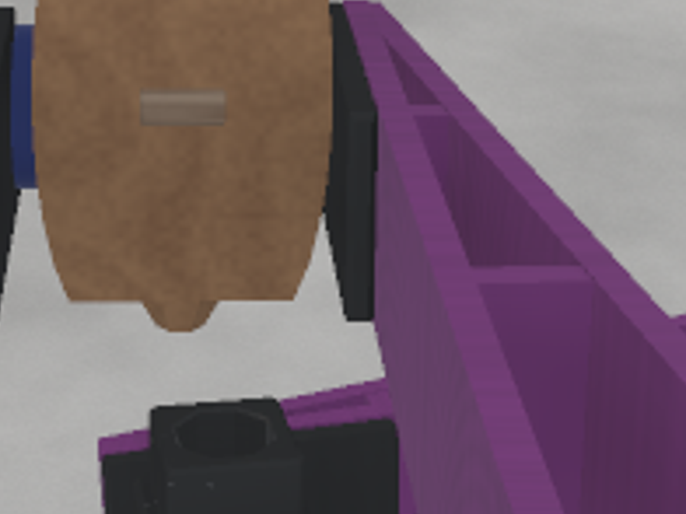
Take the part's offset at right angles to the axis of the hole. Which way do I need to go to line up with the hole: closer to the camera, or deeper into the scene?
Closer to the camera.

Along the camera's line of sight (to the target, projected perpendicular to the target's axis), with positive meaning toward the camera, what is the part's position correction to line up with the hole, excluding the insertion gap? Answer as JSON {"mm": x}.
{"mm": 1.0}

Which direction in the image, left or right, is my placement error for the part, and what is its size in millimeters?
Left, 3.8 mm

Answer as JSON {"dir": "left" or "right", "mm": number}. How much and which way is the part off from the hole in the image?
{"dir": "left", "mm": 3.8}

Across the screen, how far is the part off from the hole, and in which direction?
3.8 mm to the left
